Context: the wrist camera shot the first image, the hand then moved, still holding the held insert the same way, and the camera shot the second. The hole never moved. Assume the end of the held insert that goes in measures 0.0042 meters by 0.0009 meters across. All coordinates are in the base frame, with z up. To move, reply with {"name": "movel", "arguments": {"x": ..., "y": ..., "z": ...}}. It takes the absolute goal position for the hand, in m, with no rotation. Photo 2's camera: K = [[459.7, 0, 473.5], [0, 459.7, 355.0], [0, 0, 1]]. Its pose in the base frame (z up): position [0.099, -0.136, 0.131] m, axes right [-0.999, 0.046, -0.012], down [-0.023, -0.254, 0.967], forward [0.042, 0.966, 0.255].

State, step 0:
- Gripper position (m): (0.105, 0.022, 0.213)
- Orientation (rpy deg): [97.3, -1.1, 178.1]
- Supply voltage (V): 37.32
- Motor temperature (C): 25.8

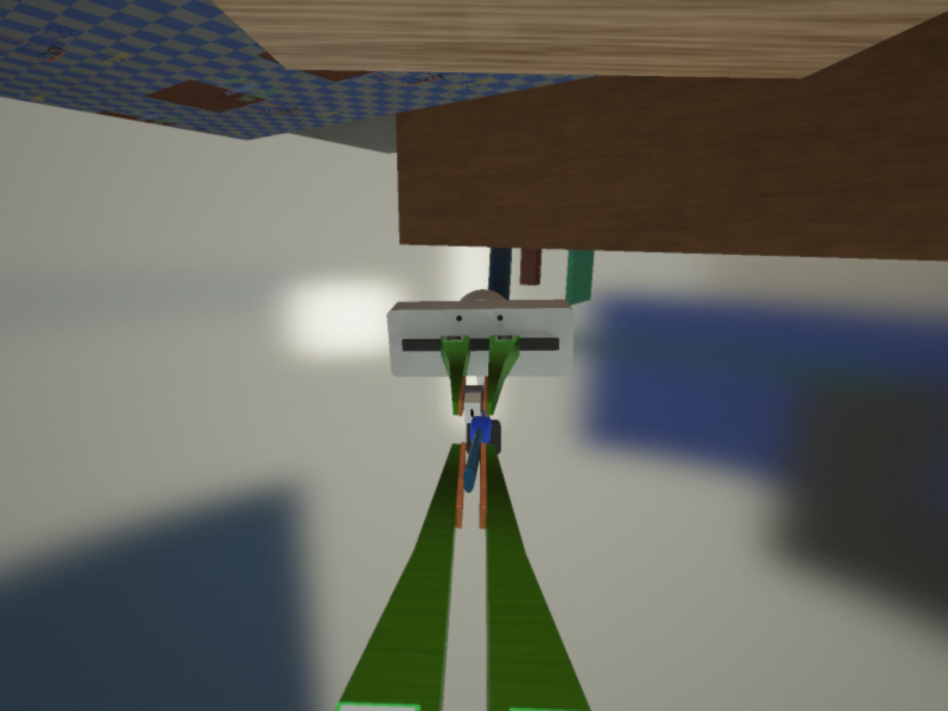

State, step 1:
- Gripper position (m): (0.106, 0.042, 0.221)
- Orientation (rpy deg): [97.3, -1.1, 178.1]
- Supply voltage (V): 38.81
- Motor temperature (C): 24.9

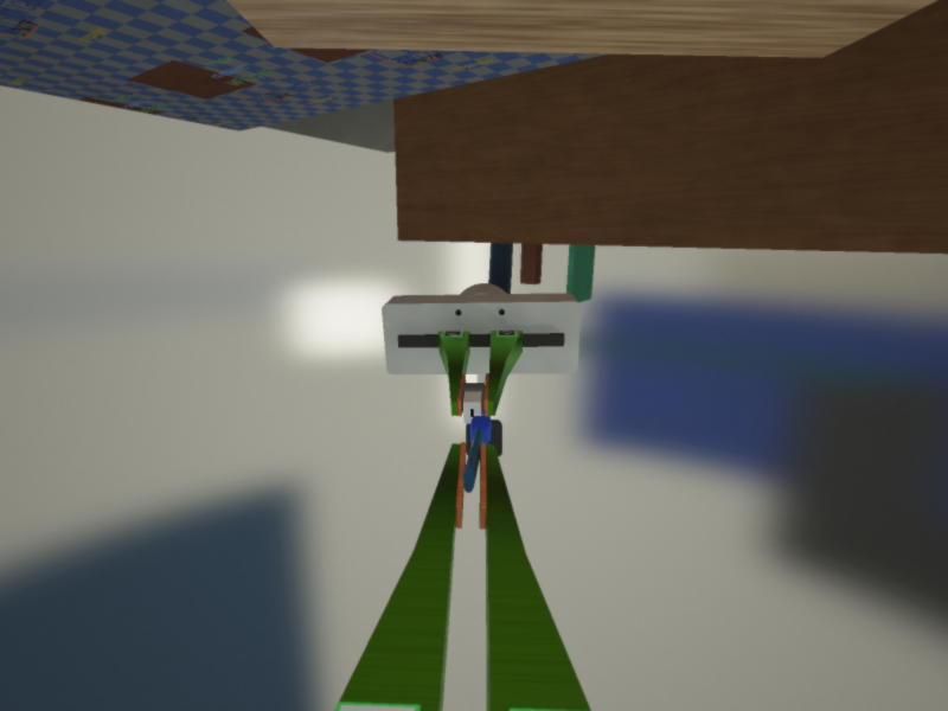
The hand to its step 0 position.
{"name": "movel", "arguments": {"x": 0.105, "y": 0.022, "z": 0.213}}
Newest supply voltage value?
38.81 V
